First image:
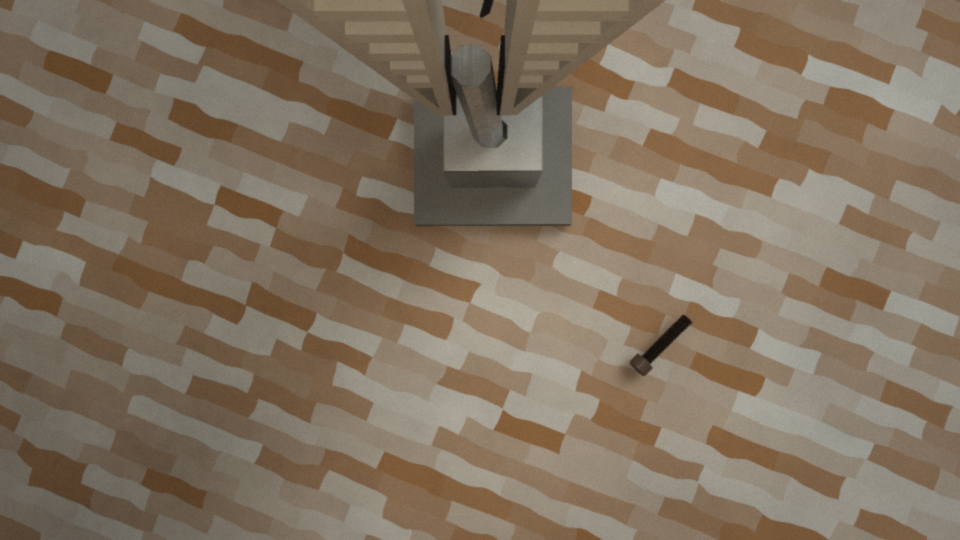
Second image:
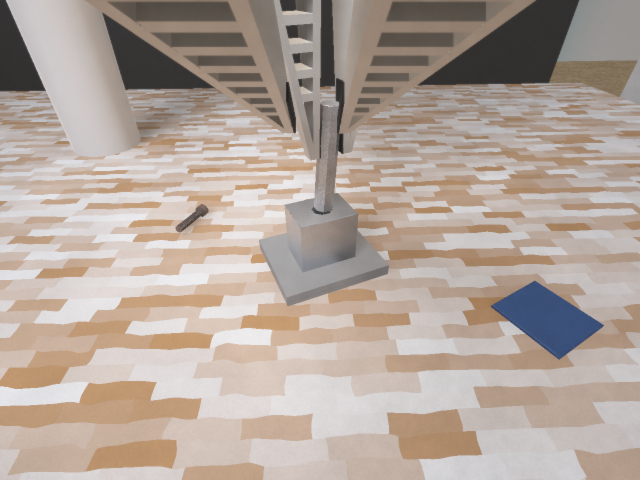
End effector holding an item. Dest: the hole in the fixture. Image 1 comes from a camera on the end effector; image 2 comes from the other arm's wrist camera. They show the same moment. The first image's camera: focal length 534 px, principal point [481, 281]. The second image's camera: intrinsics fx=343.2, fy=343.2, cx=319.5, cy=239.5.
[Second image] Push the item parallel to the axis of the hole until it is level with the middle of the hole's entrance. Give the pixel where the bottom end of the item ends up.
[323, 208]
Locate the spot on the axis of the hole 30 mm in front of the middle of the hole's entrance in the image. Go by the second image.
[321, 155]
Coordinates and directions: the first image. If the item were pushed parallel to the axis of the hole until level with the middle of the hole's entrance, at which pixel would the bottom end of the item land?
[488, 133]
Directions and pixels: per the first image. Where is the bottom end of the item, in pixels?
[488, 132]
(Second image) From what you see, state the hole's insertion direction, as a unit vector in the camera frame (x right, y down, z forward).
[0.01, 0.80, 0.60]
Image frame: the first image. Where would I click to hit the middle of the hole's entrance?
[491, 131]
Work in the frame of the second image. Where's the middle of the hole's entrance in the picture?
[321, 209]
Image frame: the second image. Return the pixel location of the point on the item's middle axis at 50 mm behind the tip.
[330, 109]
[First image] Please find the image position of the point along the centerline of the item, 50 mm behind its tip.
[471, 69]
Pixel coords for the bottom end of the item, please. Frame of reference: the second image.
[323, 207]
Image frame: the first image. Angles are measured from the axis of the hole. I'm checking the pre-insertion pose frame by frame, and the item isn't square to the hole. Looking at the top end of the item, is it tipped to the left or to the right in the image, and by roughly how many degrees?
To the left, about 4°
